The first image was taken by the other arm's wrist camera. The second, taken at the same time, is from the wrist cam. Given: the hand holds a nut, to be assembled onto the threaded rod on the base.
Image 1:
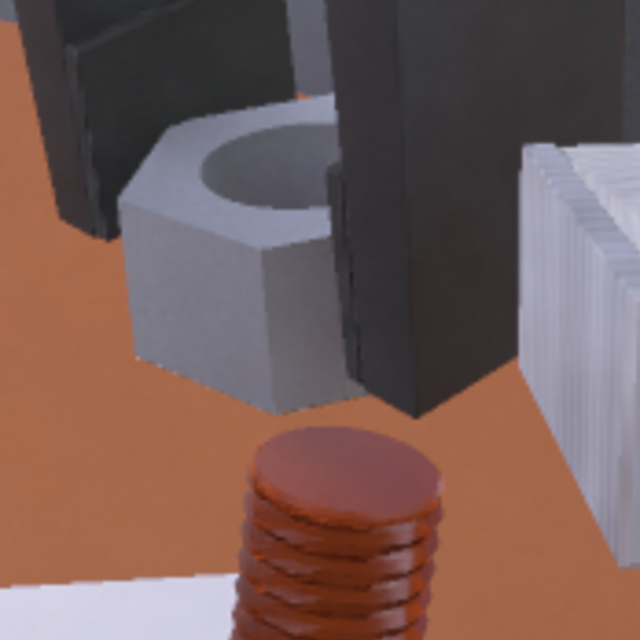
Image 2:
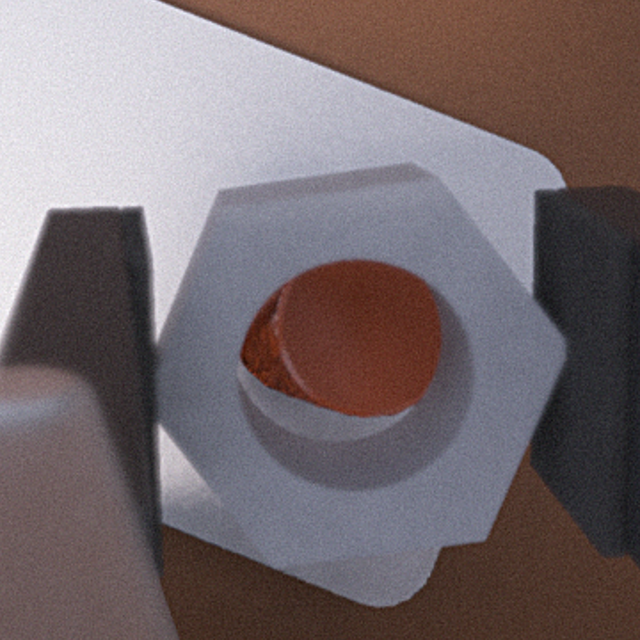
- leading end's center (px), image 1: (318, 322)
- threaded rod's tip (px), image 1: (347, 467)
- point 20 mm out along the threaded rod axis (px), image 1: (376, 232)
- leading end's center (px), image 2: (335, 338)
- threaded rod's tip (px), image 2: (367, 325)
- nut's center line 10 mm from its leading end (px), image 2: (349, 365)
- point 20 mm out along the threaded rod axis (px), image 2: (413, 325)
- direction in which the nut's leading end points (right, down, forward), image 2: [0.03, -0.11, 0.99]
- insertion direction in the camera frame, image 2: [-0.02, 0.07, 1.00]
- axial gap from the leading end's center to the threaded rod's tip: 11.0 mm
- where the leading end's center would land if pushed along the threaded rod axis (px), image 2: (316, 337)
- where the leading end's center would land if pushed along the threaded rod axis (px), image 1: (303, 447)
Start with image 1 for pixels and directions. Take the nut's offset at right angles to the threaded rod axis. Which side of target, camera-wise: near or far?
Far.
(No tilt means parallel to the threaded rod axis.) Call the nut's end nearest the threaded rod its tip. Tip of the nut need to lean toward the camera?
Yes
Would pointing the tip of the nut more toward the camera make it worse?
No
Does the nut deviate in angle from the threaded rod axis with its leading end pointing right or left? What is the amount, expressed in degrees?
right, 9°
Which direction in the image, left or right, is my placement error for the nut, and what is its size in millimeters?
Left, 3.7 mm
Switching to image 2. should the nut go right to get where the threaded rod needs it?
yes
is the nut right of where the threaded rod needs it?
no
